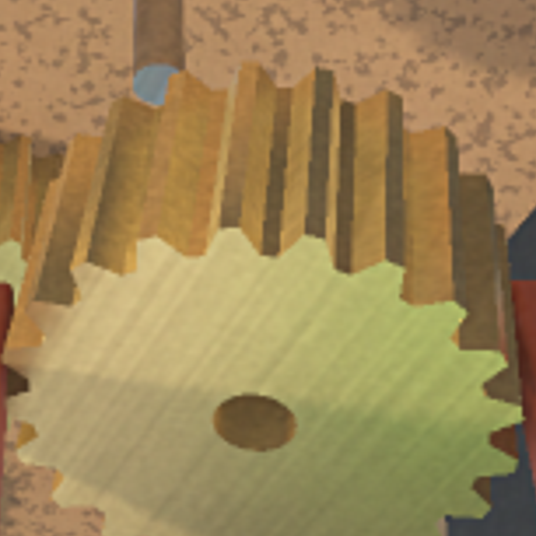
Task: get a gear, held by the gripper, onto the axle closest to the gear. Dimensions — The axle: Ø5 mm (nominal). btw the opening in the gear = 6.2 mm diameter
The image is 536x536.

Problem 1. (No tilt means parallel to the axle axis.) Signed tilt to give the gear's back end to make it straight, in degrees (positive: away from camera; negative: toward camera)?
+3°
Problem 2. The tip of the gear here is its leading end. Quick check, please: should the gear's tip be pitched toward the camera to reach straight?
Yes
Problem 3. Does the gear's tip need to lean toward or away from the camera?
It needs to lean toward the camera.
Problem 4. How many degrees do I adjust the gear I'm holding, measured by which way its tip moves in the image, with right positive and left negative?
-7°
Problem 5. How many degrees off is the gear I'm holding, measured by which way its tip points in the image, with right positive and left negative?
7°
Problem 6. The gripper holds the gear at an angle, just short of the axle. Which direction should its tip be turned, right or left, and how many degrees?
Left, 7 degrees
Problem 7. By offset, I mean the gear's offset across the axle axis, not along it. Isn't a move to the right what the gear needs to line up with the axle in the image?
No
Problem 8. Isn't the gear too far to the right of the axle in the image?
Yes
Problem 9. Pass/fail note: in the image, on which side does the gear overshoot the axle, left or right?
Right
